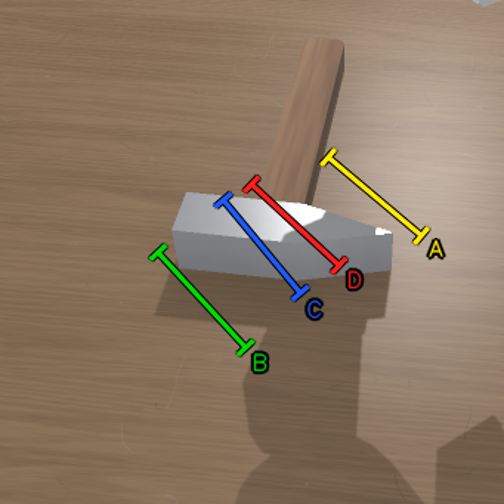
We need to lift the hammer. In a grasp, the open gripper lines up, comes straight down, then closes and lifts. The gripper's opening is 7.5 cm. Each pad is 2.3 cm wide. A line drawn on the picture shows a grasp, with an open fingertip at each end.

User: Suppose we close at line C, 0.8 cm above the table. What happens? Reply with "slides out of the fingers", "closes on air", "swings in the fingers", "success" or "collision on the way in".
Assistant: success
